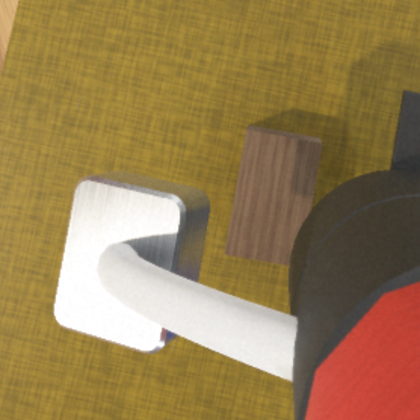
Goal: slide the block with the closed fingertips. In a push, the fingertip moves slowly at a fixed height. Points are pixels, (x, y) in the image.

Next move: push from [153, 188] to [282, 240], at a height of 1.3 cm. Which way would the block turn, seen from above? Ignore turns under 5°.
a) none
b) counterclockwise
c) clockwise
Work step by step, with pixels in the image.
In the image, it goes mostly right.
The center of mass is at [273, 194].
The push's line passes below the center of mass.
Pushing right, below the center of mass, turns it counterclockwise.
Answer: b
